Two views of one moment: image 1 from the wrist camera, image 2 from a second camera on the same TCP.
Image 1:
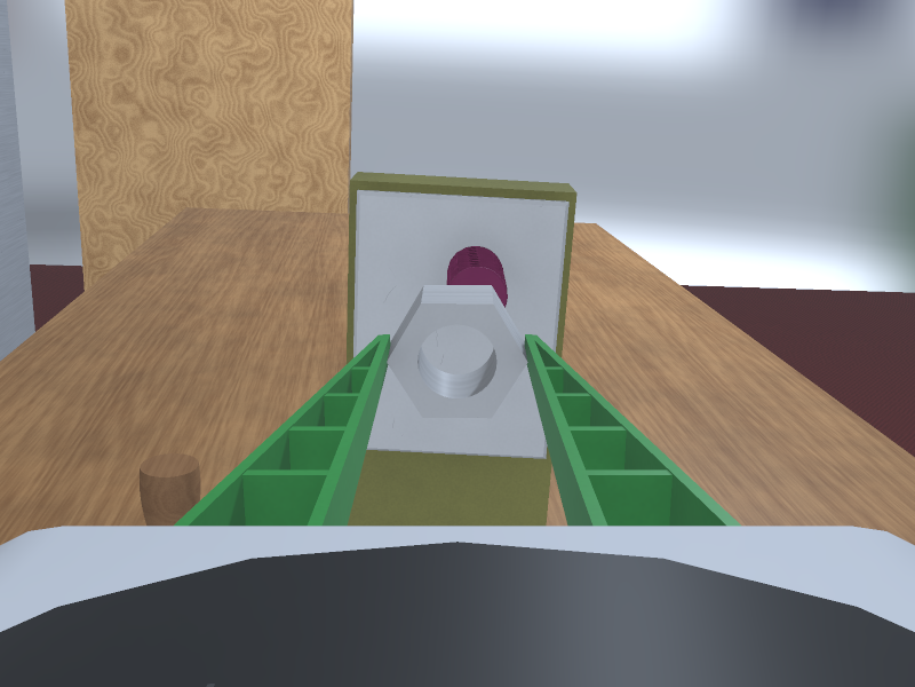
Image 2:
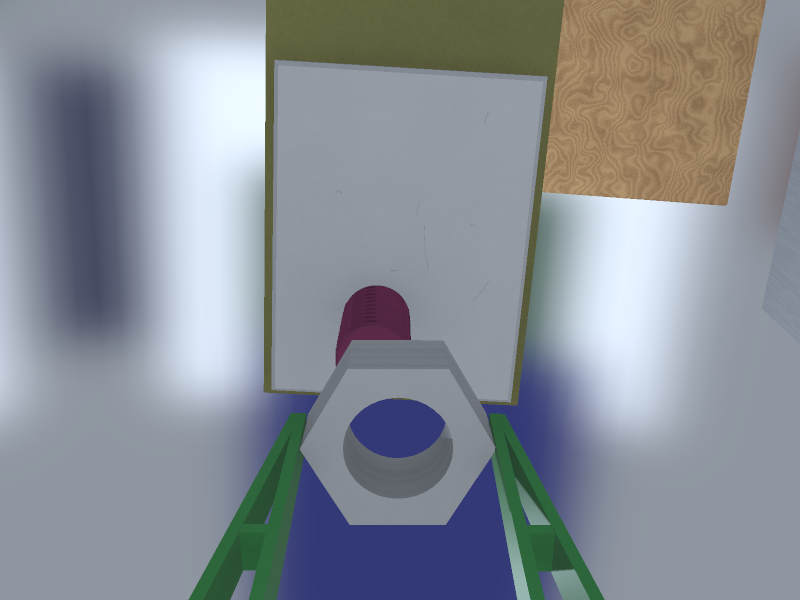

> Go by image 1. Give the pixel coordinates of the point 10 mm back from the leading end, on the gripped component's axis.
(457, 356)

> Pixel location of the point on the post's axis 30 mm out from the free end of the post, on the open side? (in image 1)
(479, 330)

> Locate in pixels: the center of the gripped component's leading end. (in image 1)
(457, 340)

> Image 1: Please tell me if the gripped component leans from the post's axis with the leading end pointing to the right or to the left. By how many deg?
0°

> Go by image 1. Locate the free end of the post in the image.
(477, 297)

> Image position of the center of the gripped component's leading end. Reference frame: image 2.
(397, 412)

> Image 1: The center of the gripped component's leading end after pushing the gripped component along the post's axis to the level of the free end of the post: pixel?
(458, 307)

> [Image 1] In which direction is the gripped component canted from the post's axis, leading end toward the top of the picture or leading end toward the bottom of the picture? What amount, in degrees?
up, 3°

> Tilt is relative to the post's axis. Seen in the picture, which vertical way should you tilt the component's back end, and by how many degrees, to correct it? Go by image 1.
Up, 3°

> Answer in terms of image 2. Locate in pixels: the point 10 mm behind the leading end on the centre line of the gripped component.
(397, 438)

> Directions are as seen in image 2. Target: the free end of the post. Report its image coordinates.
(373, 362)

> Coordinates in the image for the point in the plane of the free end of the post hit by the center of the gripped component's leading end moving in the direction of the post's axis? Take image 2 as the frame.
(397, 349)

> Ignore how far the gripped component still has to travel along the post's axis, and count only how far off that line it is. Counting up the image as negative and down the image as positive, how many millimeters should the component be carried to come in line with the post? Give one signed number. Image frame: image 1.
-3 mm

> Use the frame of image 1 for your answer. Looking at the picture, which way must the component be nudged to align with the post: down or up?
Up

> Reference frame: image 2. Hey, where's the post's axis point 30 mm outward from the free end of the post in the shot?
(368, 432)

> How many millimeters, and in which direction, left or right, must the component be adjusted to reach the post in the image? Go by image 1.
5 mm, right

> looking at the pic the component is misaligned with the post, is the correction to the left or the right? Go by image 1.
to the right

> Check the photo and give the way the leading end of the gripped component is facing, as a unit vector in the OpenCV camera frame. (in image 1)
[0.01, -0.34, 0.94]
